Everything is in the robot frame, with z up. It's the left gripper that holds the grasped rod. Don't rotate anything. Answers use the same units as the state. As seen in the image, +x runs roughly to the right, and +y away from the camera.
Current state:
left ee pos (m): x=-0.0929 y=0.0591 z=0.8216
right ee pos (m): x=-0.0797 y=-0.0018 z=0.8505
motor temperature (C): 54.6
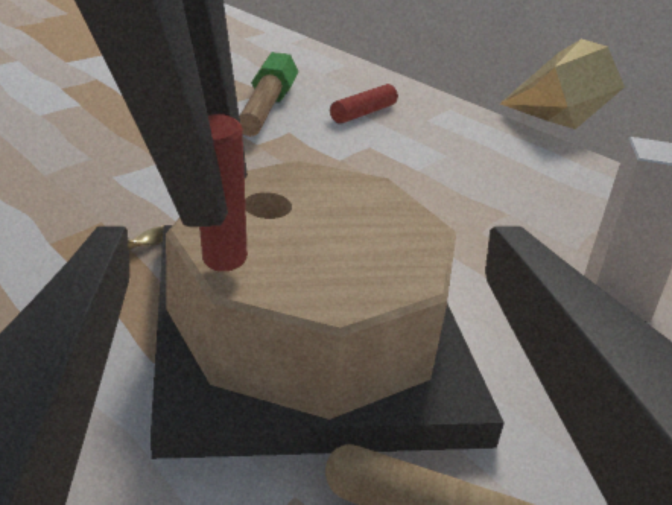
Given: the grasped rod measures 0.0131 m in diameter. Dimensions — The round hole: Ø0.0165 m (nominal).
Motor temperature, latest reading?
54.6 C
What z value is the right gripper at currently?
0.8505 m
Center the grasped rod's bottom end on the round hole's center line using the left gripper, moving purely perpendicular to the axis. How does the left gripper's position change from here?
x=0.0158 y=0.0350 z=0.0000
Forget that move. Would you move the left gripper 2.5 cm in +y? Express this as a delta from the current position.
x=0.0000 y=0.0250 z=0.0000
